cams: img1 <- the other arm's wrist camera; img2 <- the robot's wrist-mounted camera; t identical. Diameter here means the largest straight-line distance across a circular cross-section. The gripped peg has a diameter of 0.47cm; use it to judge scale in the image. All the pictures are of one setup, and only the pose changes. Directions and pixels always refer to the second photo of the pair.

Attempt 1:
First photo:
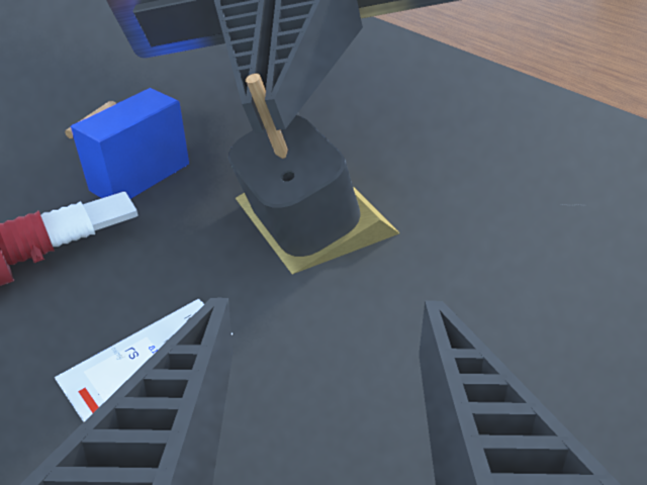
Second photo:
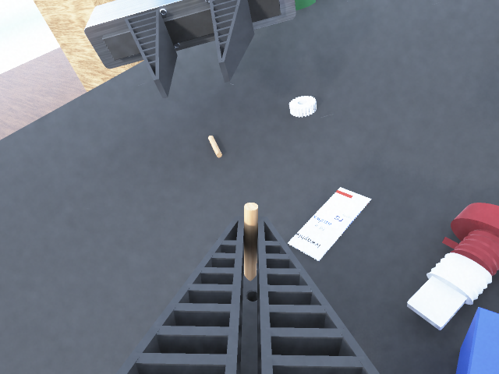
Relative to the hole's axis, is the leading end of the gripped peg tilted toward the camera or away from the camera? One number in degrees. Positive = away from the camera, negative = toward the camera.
0.0

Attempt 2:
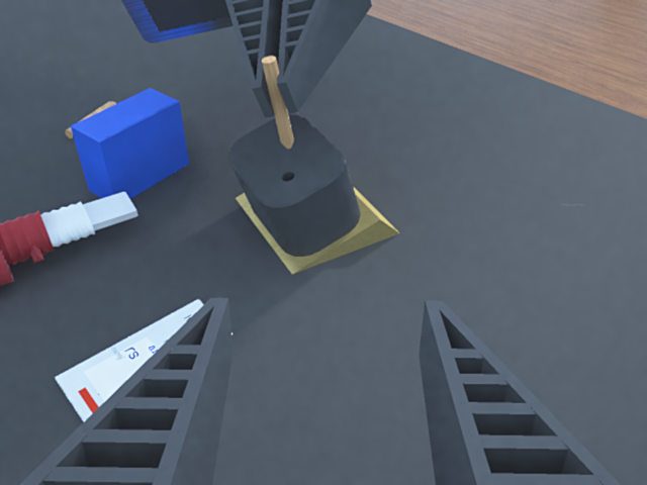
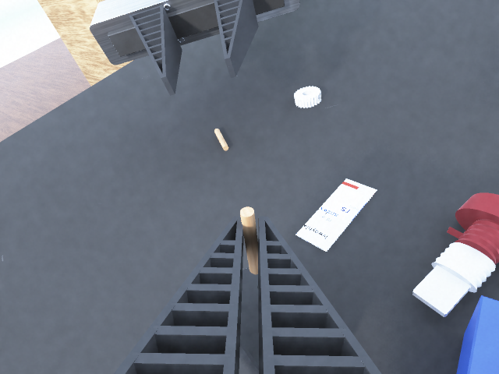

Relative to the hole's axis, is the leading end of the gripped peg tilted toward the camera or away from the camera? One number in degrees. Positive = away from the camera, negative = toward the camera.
+7.0

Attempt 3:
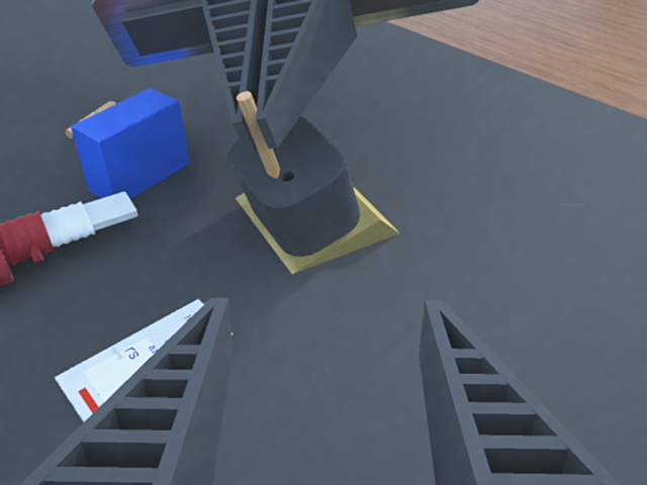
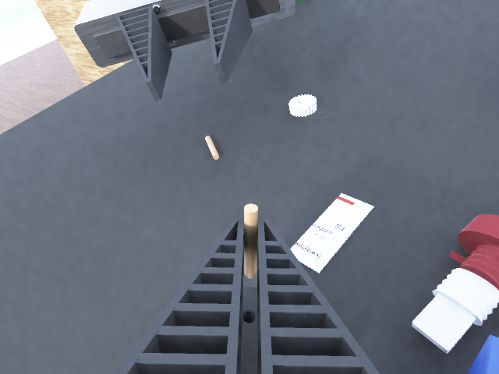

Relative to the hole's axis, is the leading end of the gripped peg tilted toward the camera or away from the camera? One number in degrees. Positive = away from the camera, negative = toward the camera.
+1.7

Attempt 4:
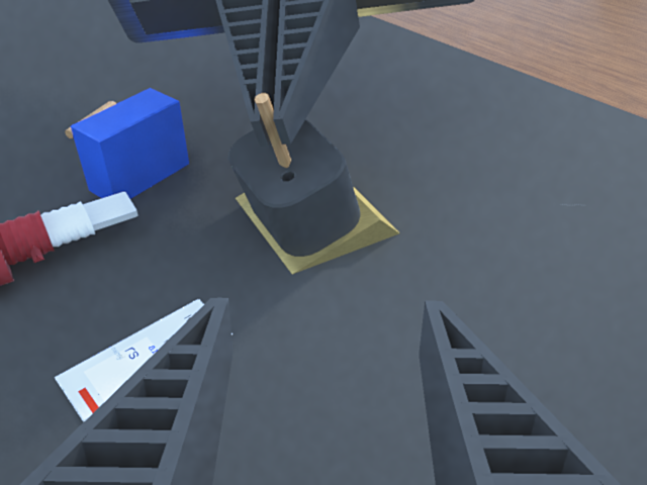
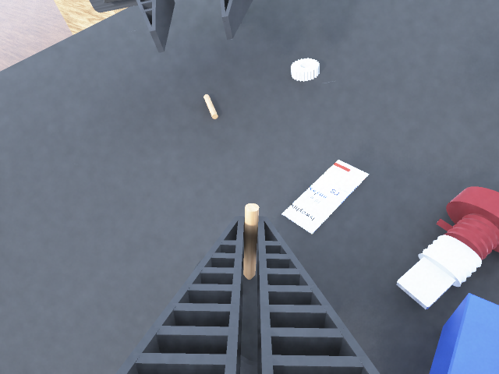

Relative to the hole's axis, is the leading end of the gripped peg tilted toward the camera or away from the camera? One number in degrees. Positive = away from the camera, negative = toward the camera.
-5.2
